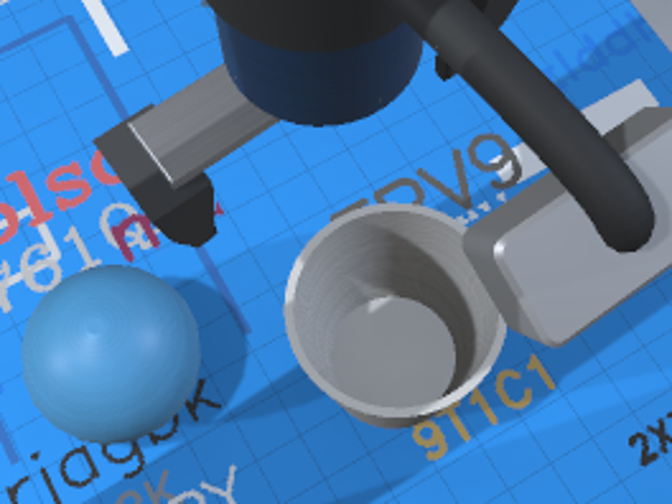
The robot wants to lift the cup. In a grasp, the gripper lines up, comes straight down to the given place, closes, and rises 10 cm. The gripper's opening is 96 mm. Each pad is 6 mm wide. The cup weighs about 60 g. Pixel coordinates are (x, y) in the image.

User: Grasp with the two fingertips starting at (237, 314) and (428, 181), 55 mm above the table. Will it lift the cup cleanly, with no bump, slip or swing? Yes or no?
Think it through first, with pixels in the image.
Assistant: Way in: clear.
The fingers overlap it by 15 mm from their tips.
They meet a corner or a slope.
That's too steep for friction to hold.
Answer: No
